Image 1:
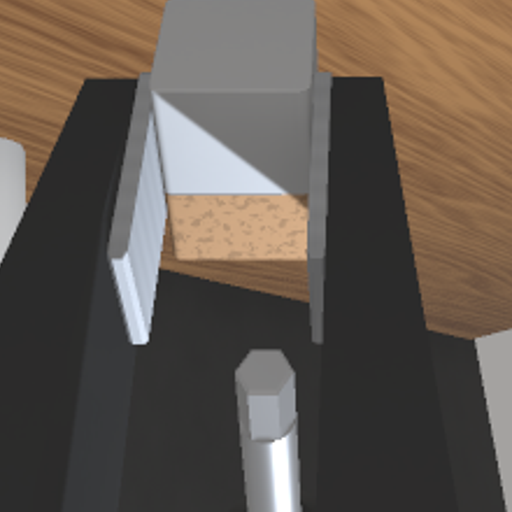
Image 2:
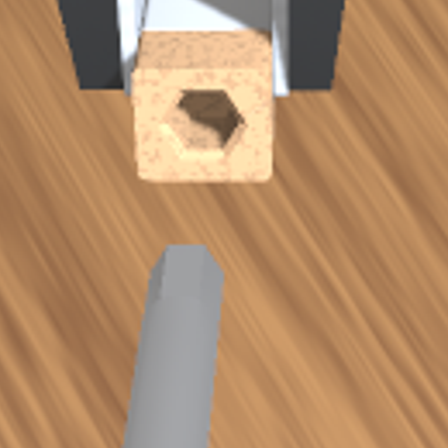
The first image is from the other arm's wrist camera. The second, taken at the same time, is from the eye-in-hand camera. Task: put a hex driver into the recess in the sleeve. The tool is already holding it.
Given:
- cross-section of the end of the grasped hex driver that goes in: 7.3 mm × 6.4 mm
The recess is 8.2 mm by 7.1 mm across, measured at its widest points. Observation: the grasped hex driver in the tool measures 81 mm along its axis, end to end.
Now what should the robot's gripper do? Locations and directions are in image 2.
It's lined up and straight, so push it straight in.
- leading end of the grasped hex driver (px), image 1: [264, 369]
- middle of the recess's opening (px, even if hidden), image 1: [250, 207]
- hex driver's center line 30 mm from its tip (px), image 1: [273, 500]
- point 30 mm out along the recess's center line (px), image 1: [264, 372]
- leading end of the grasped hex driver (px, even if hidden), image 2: [187, 270]
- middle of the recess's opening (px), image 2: [203, 125]
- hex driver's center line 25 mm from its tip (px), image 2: [168, 424]
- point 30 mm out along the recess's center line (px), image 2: [187, 272]
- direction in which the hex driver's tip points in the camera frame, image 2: [0.03, -0.64, 0.77]
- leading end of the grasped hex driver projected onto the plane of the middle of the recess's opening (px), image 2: [202, 126]
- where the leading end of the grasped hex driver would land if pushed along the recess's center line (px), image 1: [249, 207]
